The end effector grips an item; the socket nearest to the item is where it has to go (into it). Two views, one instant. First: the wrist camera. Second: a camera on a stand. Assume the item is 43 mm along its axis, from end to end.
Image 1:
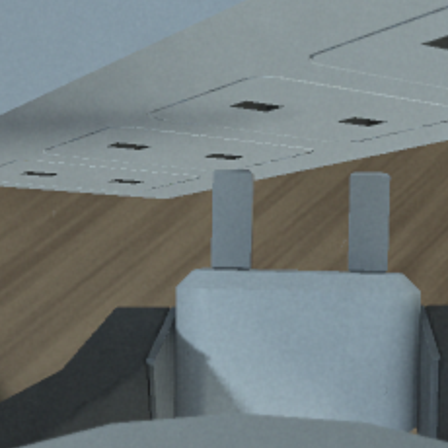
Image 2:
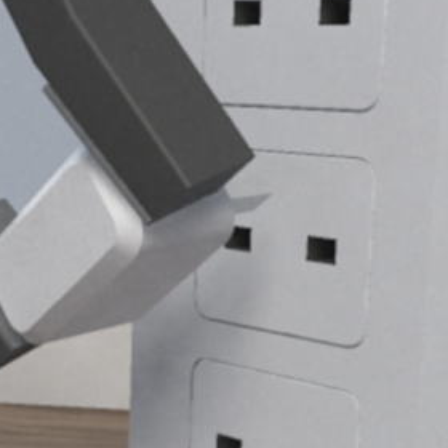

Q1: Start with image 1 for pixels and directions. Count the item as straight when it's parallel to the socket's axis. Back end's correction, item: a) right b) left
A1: a

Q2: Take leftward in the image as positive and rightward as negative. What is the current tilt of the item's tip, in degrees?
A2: -1.7°

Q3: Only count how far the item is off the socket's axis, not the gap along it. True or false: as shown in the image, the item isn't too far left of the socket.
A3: False

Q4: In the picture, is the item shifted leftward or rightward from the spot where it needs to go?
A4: It's shifted leftward.

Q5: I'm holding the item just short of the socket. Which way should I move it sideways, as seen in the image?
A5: Right.

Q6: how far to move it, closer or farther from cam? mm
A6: farther, 5.9 mm

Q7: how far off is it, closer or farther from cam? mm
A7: closer, 5.9 mm

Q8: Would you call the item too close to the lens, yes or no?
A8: Yes

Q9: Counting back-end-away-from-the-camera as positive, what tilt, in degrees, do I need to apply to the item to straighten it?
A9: -4.5 degrees
